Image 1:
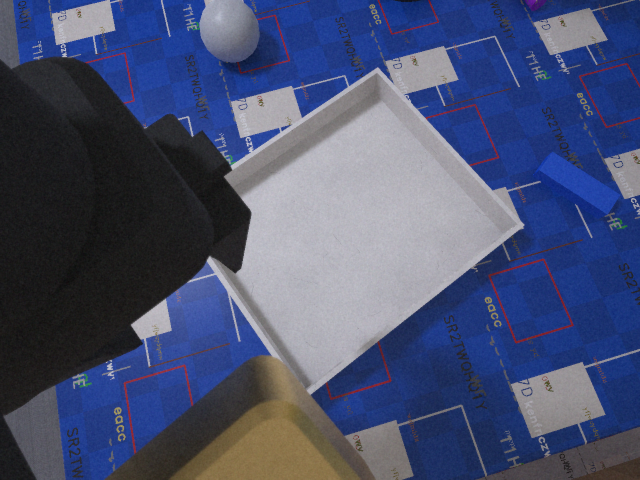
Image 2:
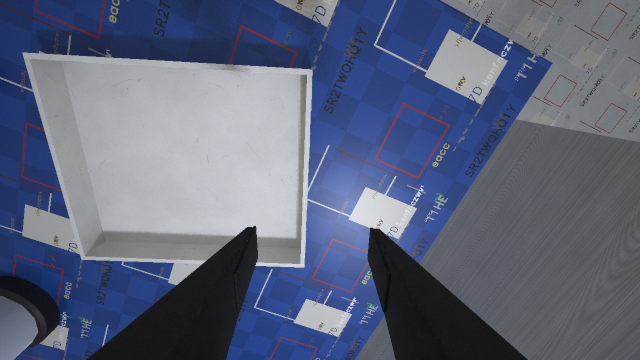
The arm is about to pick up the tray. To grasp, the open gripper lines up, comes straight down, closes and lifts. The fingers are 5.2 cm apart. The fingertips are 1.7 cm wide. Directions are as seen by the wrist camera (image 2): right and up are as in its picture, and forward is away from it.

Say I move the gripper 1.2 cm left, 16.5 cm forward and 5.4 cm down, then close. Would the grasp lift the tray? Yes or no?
No

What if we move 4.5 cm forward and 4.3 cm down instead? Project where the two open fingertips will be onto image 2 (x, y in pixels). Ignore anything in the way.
(273, 294) and (355, 294)

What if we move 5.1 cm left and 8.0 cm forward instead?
(215, 217) and (283, 218)

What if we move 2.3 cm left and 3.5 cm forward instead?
(232, 228) and (320, 229)

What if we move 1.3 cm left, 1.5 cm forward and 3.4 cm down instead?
(239, 300) and (339, 300)

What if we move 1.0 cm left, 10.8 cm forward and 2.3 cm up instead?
(274, 187) and (334, 187)

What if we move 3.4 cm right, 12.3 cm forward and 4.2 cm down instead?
(325, 257) and (381, 257)

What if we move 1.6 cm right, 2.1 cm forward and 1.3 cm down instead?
(295, 256) and (391, 257)
